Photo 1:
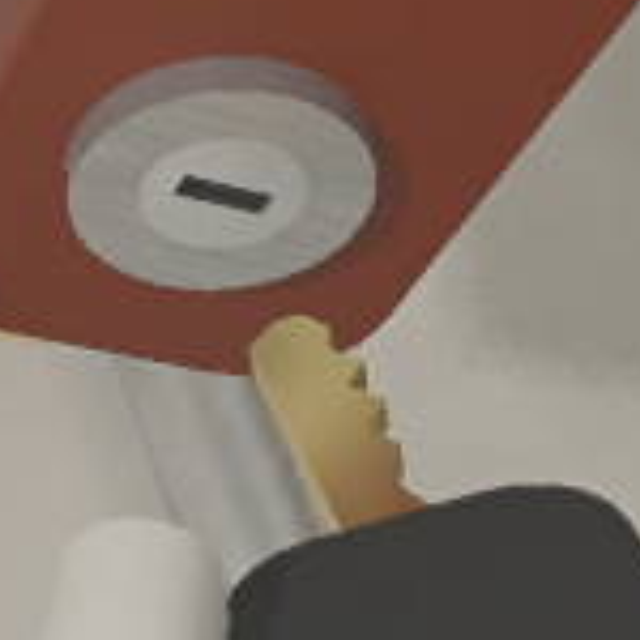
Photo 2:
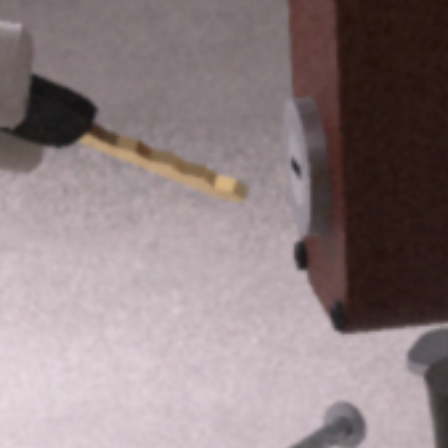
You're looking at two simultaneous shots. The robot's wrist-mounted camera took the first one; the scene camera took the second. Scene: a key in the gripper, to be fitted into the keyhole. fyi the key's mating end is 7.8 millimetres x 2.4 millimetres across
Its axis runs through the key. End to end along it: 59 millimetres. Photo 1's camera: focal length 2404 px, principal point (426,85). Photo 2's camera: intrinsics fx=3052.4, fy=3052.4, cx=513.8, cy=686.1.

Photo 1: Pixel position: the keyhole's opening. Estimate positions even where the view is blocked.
(223,194)

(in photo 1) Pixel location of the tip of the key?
(289,331)

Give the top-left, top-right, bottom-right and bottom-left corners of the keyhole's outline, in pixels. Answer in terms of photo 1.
(184,174), (275,195), (261,214), (171,194)

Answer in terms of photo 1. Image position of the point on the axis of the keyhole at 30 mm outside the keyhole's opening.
(253,508)

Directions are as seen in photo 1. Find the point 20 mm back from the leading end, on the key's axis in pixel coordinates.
(355,453)

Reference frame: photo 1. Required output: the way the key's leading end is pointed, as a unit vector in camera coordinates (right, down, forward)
[-0.29, -0.35, 0.89]

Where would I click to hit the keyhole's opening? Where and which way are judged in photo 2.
(296,168)

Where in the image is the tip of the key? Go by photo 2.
(244,195)

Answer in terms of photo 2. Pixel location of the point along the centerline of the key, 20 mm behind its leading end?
(143,154)

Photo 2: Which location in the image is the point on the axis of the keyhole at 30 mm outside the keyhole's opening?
(134,183)

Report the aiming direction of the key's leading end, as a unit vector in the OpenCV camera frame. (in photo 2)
[0.88, 0.31, 0.37]

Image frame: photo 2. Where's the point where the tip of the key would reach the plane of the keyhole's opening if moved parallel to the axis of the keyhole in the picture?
(303,189)

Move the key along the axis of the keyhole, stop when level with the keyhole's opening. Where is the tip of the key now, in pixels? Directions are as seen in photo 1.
(277,225)

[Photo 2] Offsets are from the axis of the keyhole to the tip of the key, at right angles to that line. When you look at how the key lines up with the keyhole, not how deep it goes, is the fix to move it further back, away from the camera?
Yes

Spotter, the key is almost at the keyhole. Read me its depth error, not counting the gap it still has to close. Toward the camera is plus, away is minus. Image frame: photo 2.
+4.9 mm

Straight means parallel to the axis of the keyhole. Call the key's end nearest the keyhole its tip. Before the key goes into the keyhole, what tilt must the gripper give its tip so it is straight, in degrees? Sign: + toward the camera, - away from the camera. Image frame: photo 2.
+7°

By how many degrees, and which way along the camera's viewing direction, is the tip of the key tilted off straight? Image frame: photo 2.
7° away from the camera

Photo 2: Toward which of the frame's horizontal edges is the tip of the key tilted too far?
Toward the bottom edge

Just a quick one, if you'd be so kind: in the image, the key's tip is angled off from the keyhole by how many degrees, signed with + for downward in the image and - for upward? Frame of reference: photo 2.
+27°

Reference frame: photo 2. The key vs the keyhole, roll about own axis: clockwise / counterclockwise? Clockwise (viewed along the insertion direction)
Counterclockwise

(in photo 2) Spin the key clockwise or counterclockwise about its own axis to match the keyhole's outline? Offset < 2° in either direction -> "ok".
Clockwise
